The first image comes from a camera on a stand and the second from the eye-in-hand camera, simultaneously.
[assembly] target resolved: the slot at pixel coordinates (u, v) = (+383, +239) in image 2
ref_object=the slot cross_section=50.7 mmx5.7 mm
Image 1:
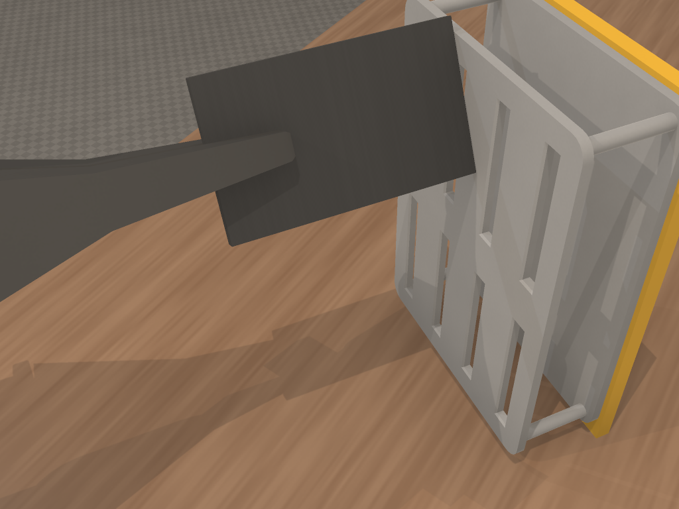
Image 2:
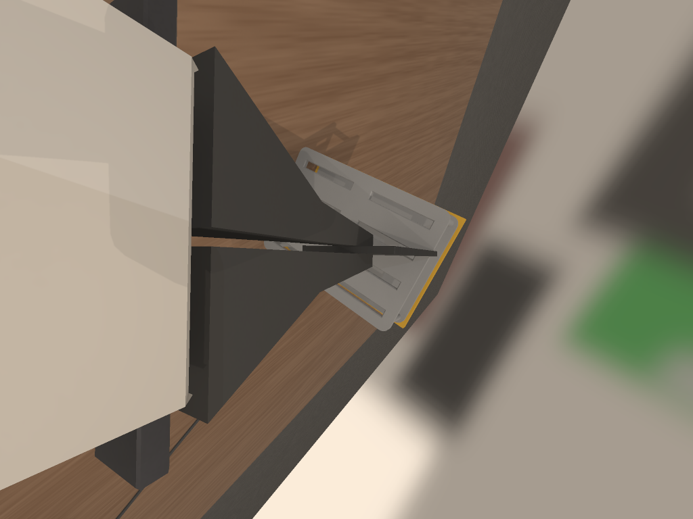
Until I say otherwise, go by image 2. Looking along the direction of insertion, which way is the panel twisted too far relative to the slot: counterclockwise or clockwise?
counterclockwise
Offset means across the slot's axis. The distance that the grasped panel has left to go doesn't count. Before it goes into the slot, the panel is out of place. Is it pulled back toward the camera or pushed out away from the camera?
Pulled back
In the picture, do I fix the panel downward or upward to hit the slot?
Fix it upward in the picture.
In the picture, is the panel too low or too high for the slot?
It's too low in the picture.
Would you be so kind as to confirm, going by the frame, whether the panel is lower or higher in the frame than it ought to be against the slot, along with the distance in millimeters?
Lower, 8 mm
